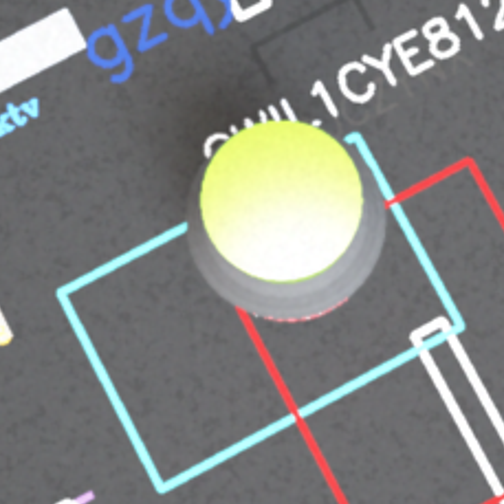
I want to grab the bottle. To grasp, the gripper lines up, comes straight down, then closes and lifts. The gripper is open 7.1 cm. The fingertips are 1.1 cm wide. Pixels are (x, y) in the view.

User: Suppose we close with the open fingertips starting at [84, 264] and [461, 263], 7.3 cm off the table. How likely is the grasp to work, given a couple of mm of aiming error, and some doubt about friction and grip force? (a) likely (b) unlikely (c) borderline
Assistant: c
